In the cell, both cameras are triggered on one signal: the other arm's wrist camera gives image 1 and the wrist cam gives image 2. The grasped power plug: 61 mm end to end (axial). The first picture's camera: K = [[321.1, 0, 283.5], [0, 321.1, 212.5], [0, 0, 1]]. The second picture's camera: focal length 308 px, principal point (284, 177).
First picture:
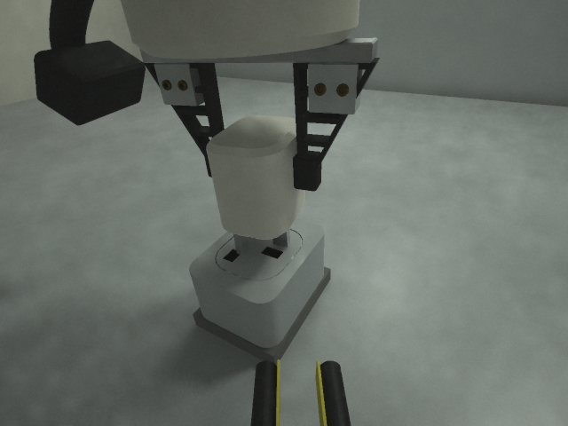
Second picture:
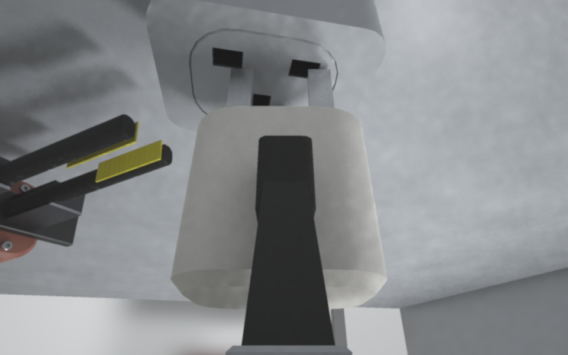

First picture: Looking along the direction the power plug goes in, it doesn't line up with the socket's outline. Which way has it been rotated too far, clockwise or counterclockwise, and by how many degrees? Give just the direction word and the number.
counterclockwise 9.3
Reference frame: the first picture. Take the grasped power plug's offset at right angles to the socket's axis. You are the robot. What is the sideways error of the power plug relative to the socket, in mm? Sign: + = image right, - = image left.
+5.0 mm
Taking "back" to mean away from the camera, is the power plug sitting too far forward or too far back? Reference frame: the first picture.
too far back
